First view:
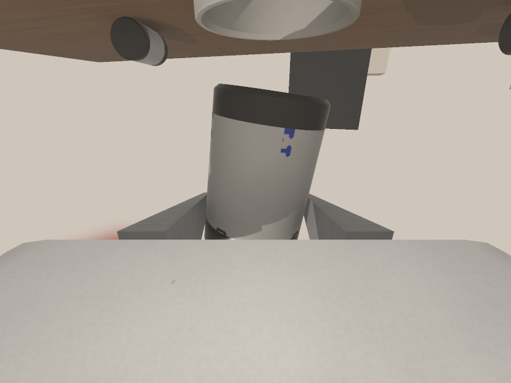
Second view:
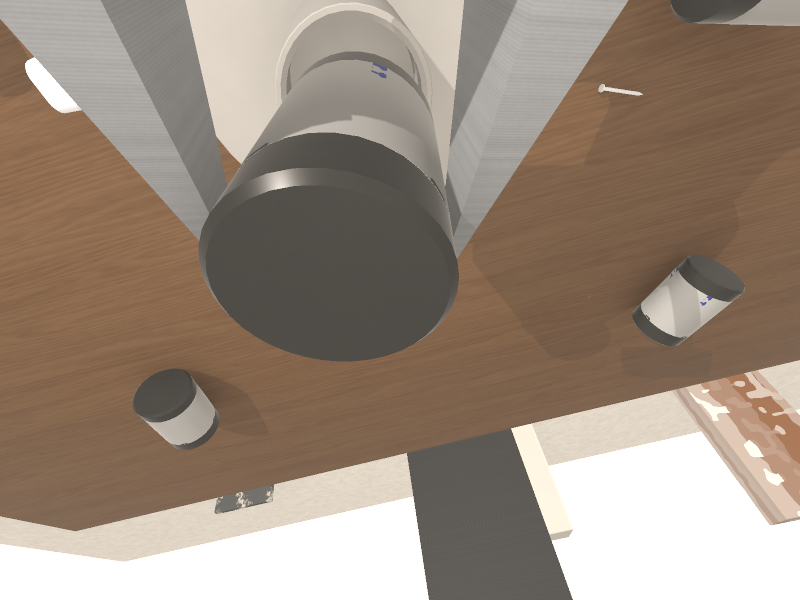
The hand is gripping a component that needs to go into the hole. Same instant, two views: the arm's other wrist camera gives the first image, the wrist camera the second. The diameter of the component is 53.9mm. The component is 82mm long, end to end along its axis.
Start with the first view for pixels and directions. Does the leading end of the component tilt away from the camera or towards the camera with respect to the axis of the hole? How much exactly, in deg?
1 degree away

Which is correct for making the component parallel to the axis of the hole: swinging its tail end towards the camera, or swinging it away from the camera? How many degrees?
1 degree away

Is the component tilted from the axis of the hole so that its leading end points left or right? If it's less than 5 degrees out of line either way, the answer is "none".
right

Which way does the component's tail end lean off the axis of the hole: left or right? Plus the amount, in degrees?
8 degrees left

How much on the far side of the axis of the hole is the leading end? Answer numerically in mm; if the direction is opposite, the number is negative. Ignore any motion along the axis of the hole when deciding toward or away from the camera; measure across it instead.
4

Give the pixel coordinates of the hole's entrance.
(275, 23)

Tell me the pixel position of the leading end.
(272, 92)

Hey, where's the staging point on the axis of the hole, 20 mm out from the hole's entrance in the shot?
(273, 78)

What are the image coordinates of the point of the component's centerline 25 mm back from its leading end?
(264, 145)

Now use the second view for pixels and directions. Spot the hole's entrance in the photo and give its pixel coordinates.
(356, 102)

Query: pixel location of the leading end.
(360, 136)

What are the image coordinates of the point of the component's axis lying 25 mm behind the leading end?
(355, 168)

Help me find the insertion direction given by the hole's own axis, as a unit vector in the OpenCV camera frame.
[-0.14, -0.72, 0.68]

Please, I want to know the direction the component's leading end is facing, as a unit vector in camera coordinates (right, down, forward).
[0.00, -0.72, 0.69]

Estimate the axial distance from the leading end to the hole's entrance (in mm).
26

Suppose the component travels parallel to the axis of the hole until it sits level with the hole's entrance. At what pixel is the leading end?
(356, 111)

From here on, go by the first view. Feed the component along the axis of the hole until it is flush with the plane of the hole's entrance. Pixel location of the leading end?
(274, 26)

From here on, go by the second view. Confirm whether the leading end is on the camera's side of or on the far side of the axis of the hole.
far side

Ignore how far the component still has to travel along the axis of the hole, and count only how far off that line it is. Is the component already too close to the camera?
No
